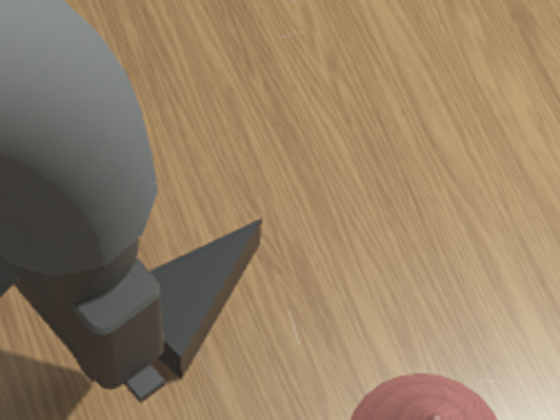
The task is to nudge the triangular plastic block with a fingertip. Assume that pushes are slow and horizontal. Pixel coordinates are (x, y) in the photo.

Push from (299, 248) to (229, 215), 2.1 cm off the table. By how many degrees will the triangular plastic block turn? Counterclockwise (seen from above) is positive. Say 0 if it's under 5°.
24

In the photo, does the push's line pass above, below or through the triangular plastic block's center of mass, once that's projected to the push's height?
Above it

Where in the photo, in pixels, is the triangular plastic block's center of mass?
(184, 299)
